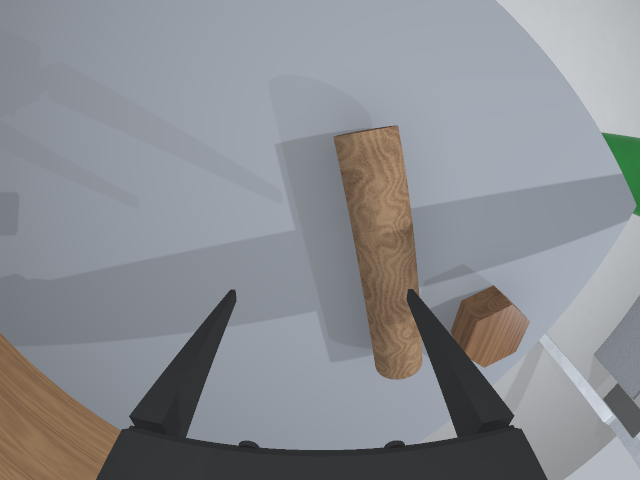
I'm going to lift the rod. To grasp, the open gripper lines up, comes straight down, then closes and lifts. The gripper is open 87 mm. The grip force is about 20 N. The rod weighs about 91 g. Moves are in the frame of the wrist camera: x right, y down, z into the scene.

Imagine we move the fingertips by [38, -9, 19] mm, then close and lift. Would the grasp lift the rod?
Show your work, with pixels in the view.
Open fingertips: [311, 273] and [458, 271]
Their height above the table: 29 mm
Way in: clear.
The fingers overlap it by 6 mm from their tips.
They meet a corner or a slope.
That's too steep for friction to hold.
Answer: No.
